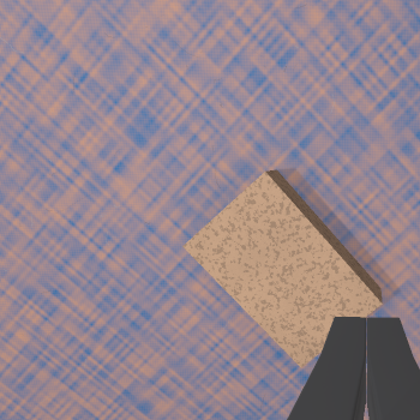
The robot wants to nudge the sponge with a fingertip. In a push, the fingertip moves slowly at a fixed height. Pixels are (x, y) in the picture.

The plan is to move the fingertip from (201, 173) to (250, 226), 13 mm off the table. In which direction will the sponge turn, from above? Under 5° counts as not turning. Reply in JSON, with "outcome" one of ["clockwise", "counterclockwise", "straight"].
{"outcome": "straight"}
